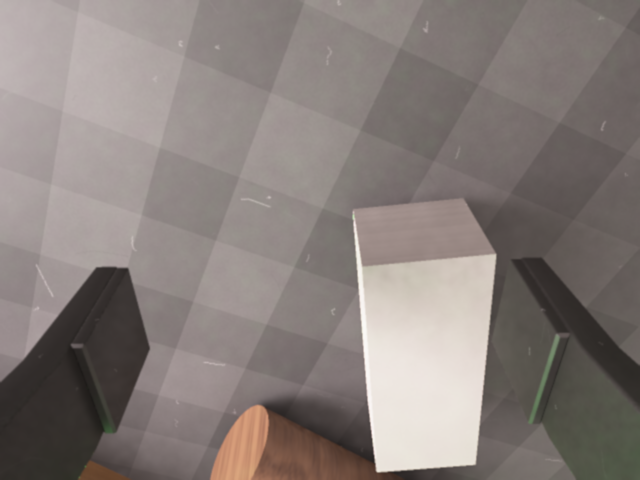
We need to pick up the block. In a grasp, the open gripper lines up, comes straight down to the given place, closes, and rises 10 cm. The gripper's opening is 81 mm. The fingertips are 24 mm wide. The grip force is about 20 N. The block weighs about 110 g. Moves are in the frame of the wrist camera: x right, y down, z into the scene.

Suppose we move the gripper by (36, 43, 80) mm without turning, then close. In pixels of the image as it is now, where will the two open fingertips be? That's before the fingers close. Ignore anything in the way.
(309, 390) and (517, 386)

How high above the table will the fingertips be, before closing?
13 mm

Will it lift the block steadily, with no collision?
Yes.
